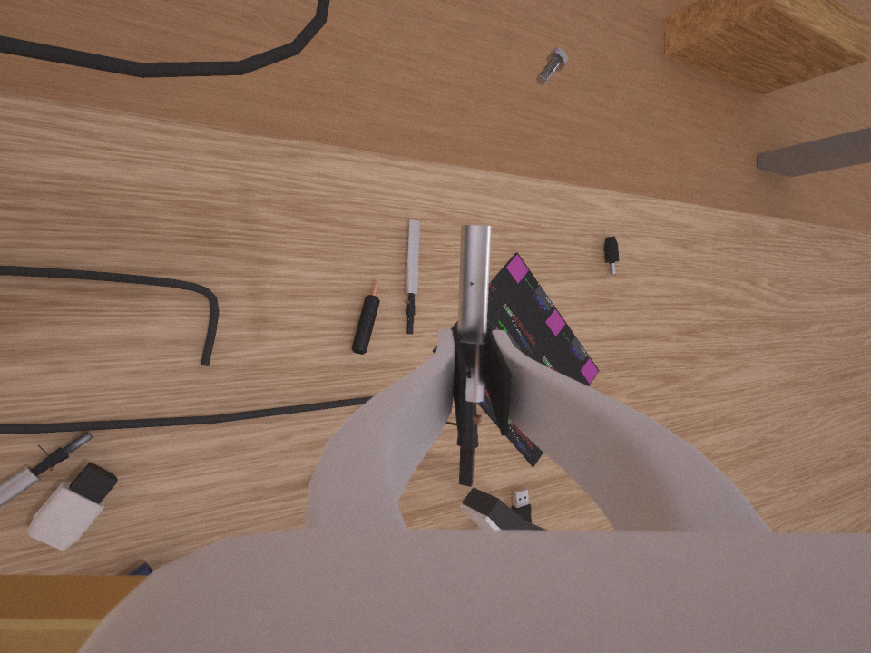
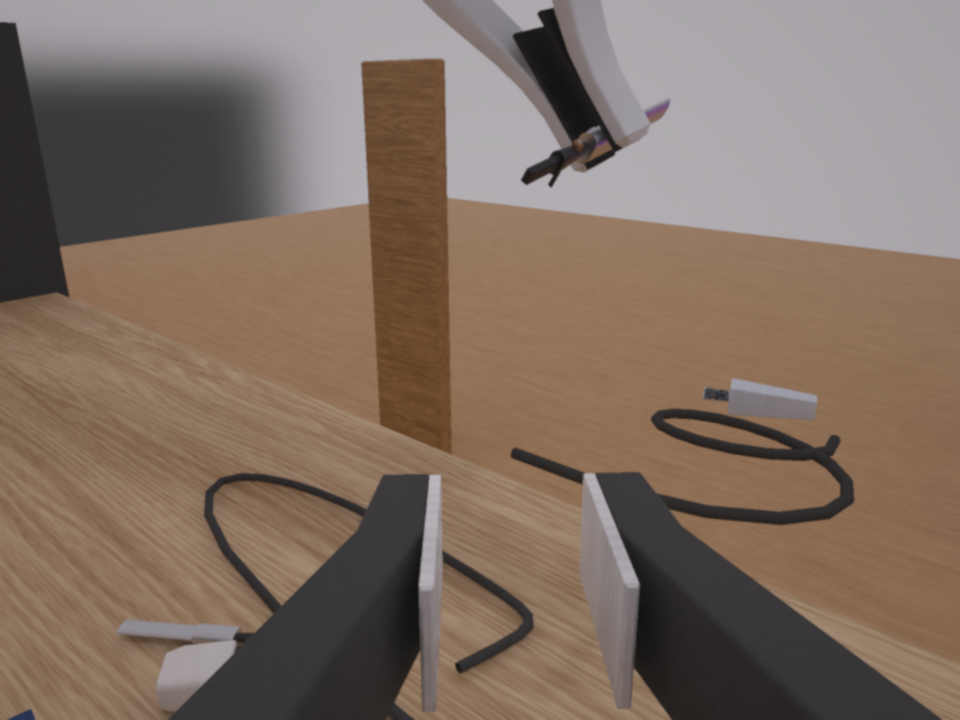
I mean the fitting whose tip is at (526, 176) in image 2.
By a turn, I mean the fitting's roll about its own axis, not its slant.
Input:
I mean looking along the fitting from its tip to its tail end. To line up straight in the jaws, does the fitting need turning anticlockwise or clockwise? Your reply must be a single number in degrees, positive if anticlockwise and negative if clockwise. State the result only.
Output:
-23
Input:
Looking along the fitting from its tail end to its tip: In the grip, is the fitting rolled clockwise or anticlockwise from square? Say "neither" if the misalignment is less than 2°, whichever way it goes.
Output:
Clockwise
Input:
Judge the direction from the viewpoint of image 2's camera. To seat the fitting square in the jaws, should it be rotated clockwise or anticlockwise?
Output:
Clockwise
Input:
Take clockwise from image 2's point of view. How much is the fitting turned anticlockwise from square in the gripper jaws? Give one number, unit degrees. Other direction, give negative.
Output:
23
